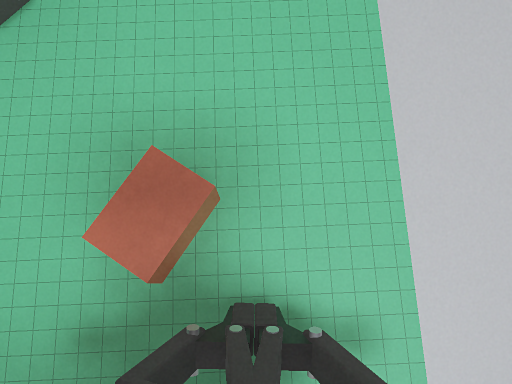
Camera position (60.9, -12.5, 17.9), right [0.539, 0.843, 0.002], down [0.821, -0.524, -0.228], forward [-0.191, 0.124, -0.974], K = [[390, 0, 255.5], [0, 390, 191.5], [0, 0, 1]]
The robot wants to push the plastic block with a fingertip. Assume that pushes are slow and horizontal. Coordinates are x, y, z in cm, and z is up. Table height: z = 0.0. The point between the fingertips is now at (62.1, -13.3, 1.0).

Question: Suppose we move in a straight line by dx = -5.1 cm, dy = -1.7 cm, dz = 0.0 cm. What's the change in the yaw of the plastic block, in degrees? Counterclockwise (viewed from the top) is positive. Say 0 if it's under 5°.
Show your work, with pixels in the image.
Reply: The push goes from (254, 317) to (157, 237).
In the image, it goes mostly left.
The center of mass is at (157, 216).
The push's line passes below the center of mass.
Pushing left, below the center of mass, turns it clockwise.
Answer: -37
